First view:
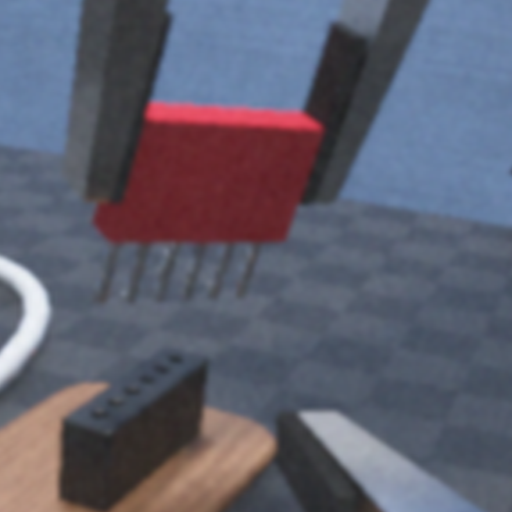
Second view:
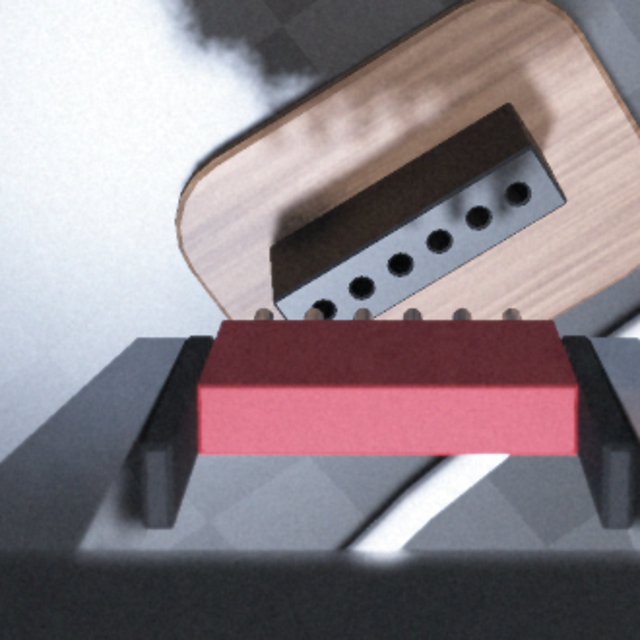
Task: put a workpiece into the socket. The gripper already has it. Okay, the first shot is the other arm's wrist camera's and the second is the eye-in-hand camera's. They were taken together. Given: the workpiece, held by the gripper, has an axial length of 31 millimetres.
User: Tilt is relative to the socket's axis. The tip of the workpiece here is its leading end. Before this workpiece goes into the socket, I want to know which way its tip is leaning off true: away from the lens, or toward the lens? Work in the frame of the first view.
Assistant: Away from the lens
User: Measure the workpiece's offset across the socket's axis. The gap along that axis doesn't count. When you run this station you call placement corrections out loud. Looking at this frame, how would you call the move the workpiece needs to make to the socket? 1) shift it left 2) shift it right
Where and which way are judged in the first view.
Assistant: 1
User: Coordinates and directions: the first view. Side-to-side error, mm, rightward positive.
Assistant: 3.9 mm
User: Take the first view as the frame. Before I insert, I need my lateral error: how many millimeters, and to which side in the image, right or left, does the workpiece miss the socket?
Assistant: 3.9 mm, right
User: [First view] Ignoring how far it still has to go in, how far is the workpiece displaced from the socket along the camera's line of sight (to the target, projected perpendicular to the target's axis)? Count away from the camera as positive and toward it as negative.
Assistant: +3.1 mm
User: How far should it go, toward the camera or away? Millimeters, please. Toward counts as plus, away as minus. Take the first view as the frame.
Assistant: +3.1 mm
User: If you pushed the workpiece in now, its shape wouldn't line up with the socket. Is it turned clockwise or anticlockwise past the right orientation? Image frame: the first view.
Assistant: It's turned clockwise past it.
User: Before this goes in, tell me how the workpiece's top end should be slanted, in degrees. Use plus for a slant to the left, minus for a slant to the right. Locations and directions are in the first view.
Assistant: +12°
